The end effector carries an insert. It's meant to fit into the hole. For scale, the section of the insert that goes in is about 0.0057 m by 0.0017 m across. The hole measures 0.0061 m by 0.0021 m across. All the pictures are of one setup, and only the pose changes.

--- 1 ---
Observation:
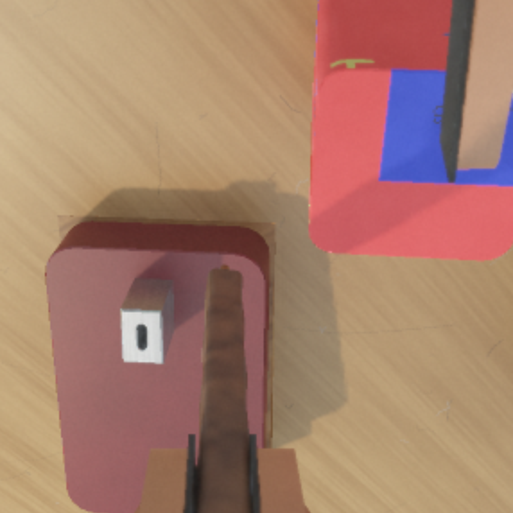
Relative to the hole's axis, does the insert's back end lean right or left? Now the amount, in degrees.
Right, 5.7°
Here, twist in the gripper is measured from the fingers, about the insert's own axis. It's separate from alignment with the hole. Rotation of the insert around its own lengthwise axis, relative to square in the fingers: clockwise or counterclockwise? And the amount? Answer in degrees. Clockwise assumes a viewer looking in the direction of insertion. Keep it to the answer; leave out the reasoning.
Clockwise, 6.6°
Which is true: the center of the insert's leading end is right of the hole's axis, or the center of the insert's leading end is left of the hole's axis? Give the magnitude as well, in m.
Right, 0.011 m
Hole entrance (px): (141, 337)
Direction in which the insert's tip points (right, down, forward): [0.00, -0.40, 0.92]

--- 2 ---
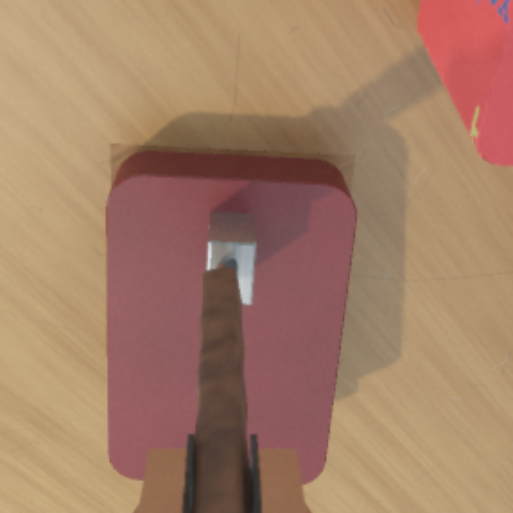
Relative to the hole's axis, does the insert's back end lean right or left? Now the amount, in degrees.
0.0°
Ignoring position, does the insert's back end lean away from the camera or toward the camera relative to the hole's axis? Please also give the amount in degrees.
0.0°
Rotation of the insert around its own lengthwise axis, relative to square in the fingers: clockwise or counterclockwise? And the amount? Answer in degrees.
Counterclockwise, 9.8°
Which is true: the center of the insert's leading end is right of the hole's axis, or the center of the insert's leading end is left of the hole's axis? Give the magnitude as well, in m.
Left, 0.002 m
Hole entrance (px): (230, 274)
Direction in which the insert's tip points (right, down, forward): [0.00, -0.41, 0.91]

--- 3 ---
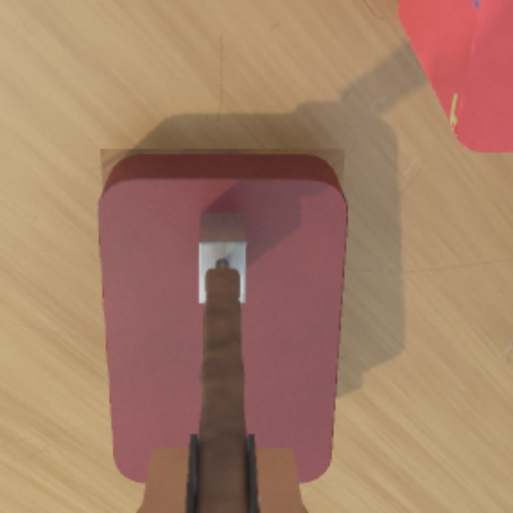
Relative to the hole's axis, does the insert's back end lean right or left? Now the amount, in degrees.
0.0°
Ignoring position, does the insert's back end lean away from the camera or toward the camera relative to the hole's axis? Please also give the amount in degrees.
0.0°
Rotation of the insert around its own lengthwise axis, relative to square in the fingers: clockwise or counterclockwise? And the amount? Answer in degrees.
0.0°
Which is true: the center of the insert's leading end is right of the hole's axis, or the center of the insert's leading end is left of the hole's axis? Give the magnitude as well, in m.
0.000 m
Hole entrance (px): (222, 274)
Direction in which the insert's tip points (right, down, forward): [0.00, -0.41, 0.91]

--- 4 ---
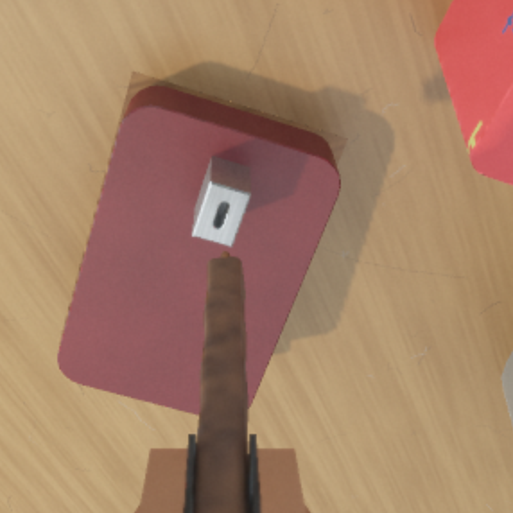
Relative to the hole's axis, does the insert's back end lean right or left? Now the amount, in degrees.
0.0°
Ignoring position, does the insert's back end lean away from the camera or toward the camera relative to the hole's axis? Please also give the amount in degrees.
0.0°
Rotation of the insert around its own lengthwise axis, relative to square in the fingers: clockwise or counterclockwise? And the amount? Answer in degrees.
Counterclockwise, 6.6°
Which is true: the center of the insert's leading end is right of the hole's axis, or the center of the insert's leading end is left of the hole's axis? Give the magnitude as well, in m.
Right, 0.001 m
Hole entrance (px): (221, 215)
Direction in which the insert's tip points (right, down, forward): [0.01, -0.45, 0.89]
